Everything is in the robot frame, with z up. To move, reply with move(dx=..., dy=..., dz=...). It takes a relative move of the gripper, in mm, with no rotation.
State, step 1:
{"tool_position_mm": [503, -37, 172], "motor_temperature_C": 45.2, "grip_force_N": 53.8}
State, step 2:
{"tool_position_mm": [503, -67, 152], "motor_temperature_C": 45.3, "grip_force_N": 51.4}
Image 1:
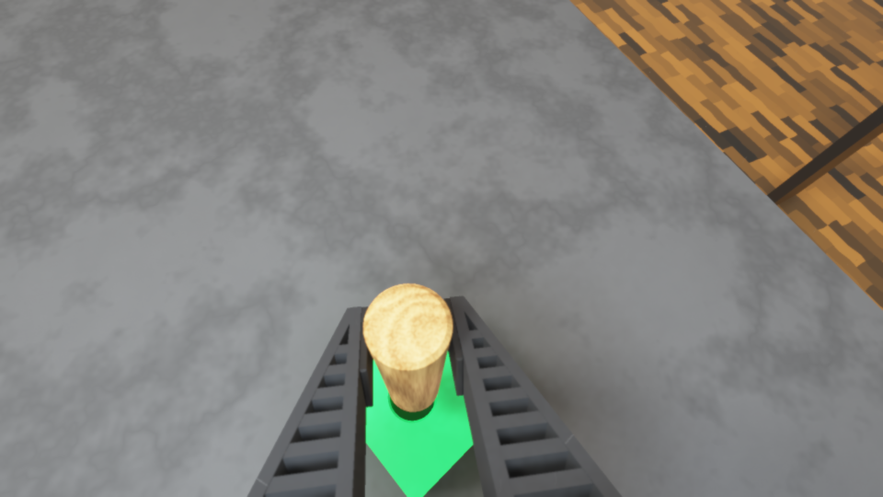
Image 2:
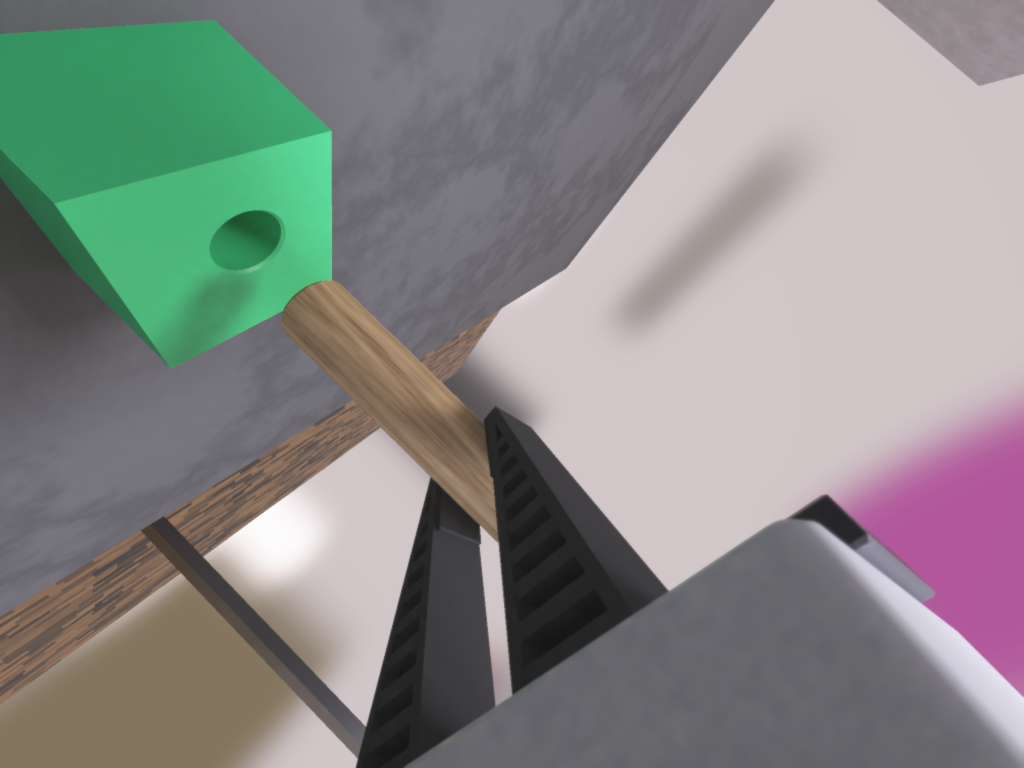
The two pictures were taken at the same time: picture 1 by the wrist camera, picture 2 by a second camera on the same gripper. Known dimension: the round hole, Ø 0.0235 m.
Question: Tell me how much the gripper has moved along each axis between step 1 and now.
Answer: [0, -30, -20]
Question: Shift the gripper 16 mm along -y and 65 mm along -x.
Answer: move(dx=-65, dy=-16, dz=0)
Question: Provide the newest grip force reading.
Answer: 51.4 N
